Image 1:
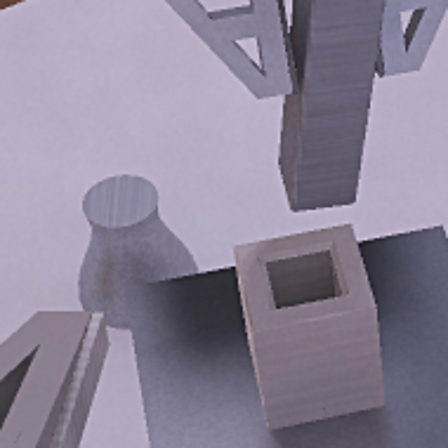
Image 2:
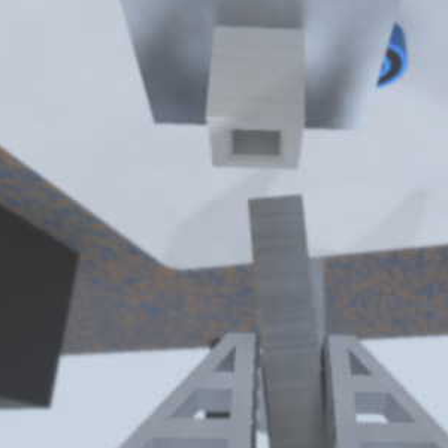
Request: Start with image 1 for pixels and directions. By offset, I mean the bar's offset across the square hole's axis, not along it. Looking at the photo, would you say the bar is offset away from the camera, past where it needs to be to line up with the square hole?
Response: Yes

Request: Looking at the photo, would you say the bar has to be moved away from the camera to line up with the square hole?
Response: No

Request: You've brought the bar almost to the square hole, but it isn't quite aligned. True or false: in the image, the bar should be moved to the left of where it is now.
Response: True

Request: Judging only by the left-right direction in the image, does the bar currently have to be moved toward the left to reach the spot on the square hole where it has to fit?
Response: Yes

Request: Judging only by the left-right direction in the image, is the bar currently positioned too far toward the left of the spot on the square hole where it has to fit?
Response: No

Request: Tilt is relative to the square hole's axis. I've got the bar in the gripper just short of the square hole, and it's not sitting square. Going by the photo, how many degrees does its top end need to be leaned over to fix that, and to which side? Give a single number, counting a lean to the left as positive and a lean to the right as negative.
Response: 8°

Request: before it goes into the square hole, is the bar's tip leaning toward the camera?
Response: no
